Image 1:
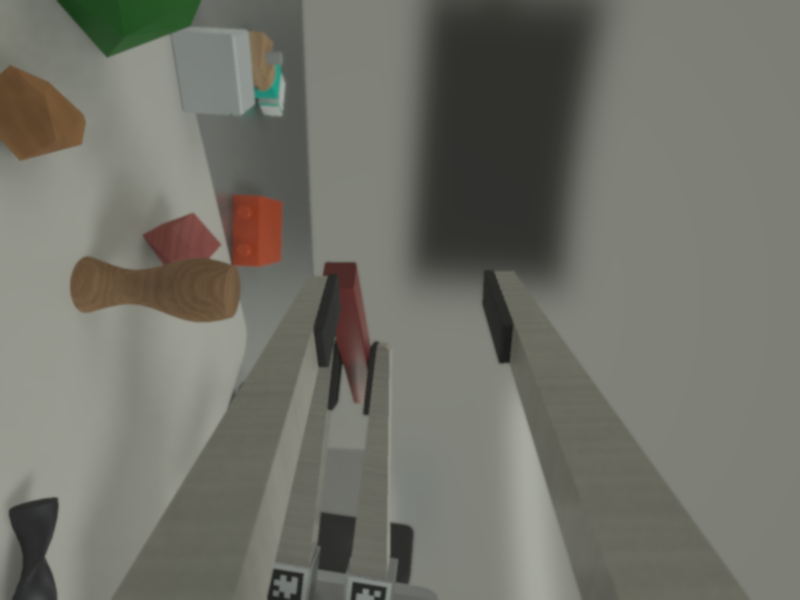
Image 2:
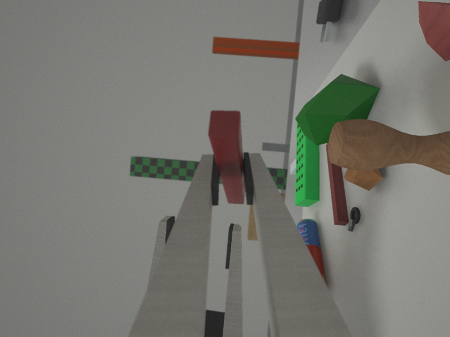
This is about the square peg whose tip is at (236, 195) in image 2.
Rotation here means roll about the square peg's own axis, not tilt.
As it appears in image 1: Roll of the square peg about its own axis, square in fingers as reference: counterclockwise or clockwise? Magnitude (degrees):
Counterclockwise, 6°
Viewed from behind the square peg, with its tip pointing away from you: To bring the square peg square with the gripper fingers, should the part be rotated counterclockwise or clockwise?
Counterclockwise
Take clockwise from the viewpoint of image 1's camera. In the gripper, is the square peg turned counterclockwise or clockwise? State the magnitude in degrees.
Counterclockwise, 6°
